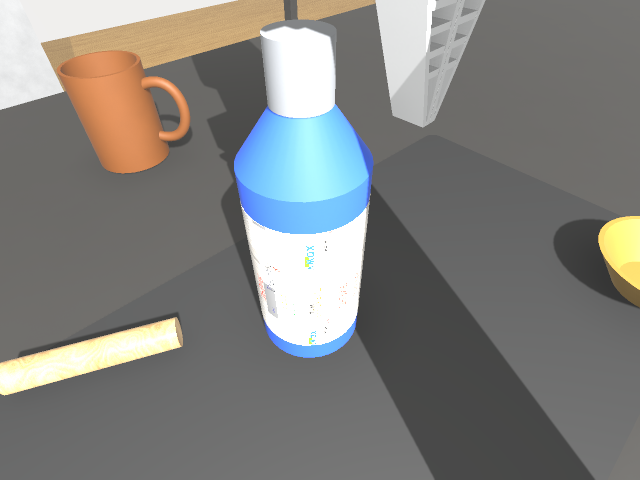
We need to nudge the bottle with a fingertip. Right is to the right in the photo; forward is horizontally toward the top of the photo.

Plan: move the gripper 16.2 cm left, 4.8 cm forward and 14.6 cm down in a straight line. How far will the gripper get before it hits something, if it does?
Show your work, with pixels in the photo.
Path of the gripper's tip: (413, 118) to (142, 279)
Height above the table: 15.9 cm to 1.3 cm
After 2.8 cm, a finger hits the bottle at (337, 150).
Answer: About 2.8 cm
